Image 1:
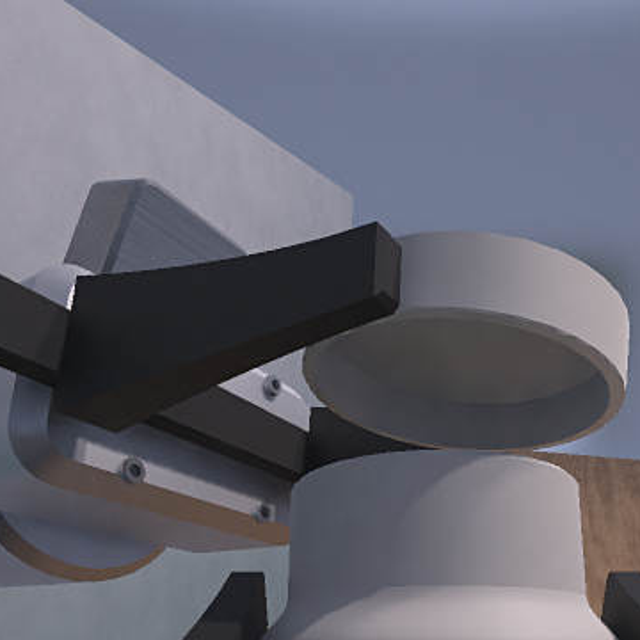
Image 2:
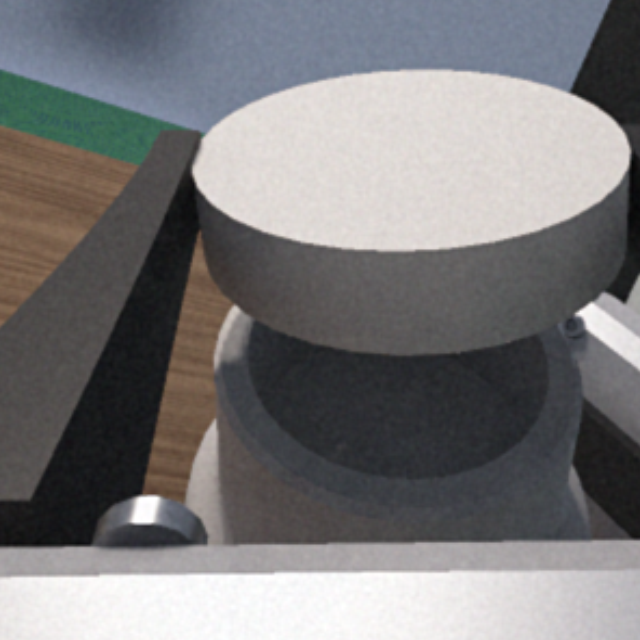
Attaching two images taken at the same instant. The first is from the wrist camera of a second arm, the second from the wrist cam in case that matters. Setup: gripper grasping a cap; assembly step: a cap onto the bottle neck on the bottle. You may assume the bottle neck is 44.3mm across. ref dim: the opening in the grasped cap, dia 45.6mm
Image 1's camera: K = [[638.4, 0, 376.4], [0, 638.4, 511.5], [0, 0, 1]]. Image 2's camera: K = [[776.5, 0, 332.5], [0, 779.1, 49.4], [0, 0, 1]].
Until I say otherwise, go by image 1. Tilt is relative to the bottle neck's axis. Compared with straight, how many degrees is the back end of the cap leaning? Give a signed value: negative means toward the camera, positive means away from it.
+2°
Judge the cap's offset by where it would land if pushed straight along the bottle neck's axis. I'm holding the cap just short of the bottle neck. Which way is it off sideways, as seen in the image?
Right.
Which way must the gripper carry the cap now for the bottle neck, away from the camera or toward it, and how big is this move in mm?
Away from the camera, 3 mm.
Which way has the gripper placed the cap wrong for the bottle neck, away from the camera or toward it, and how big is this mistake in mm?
Toward the camera, 3 mm.
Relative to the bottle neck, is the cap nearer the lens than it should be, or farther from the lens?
Nearer
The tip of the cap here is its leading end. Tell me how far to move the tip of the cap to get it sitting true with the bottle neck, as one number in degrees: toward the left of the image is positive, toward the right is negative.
-8°
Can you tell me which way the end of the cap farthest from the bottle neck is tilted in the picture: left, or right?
Right
